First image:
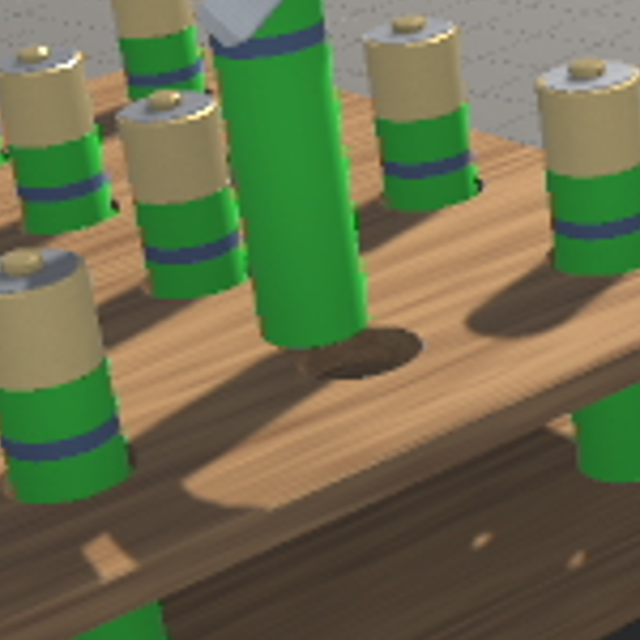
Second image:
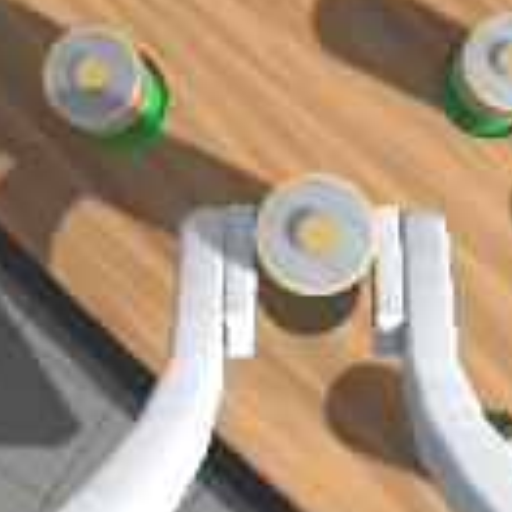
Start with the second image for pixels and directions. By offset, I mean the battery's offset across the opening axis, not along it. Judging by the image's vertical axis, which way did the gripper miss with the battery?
Up

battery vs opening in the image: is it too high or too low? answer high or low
high
